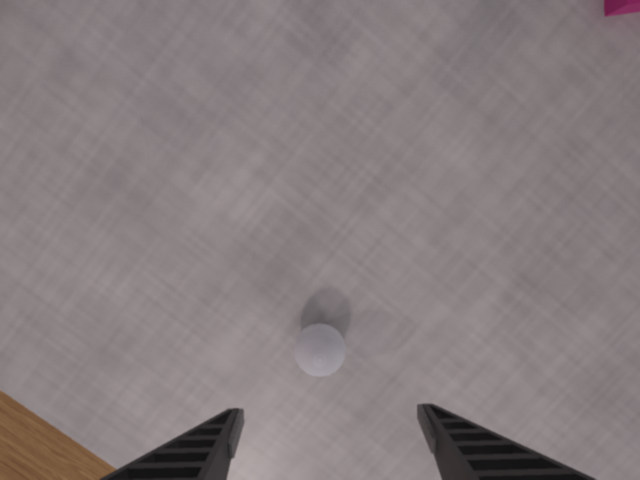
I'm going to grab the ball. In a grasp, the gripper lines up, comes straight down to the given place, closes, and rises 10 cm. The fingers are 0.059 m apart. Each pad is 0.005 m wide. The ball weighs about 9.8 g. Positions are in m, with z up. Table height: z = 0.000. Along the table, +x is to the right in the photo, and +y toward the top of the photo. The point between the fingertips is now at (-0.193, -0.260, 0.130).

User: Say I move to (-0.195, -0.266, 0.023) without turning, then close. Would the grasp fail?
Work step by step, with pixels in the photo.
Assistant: Open fingertips: (272, 321) and (372, 319)
Their height above the table: 0.023 m
Way in: clear.
Between the pads: nothing. They close 0.005 m to the side of it.
Answer: Yes

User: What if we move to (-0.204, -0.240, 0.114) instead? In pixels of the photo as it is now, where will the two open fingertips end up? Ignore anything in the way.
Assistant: (219, 340) and (378, 336)

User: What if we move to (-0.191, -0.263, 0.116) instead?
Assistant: (255, 400) and (412, 396)

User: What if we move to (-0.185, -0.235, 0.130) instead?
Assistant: (264, 345) and (441, 341)

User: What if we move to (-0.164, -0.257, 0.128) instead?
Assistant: (327, 402) and (499, 398)
